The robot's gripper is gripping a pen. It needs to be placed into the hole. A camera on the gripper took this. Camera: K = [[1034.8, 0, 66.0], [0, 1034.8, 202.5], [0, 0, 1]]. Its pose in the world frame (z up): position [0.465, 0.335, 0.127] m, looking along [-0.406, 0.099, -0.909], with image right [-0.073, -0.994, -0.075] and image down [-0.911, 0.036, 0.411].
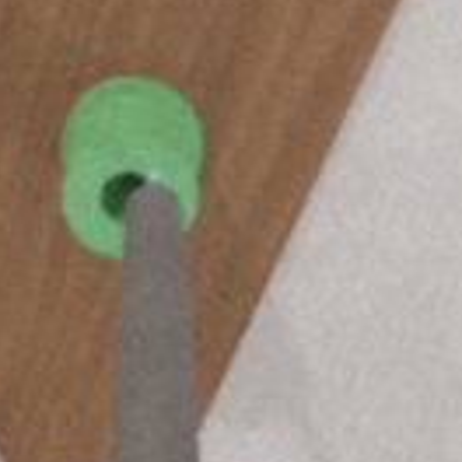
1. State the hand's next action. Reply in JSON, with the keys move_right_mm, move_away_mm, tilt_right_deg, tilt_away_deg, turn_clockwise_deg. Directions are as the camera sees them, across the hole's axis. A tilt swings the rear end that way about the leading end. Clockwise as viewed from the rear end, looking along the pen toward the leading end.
{"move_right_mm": -4.3, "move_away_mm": 5.2, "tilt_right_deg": 0, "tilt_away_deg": 0, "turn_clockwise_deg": 0}
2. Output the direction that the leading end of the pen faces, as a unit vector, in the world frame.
[-0.01, 0.00, -1.00]
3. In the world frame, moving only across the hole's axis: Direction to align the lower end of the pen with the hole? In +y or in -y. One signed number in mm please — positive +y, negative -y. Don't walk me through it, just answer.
4.6
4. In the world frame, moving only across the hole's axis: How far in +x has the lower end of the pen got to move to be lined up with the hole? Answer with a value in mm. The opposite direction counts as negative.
-4.9
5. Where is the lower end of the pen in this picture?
(153, 175)
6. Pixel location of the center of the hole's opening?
(129, 199)
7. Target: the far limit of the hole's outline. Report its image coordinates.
(128, 225)
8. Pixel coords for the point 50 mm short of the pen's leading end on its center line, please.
(154, 318)
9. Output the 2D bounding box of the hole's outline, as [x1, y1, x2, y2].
[100, 172, 159, 225]
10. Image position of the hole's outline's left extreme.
(99, 198)
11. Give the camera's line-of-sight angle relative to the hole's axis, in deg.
24 degrees
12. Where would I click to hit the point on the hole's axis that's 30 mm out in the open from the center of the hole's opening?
(125, 278)
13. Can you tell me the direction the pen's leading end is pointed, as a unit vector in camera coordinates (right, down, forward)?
[0.08, -0.41, 0.91]
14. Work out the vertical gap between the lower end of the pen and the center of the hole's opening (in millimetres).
1.2 mm
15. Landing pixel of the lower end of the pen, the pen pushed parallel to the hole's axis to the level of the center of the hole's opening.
(153, 173)
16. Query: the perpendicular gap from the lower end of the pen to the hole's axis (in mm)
6.7 mm
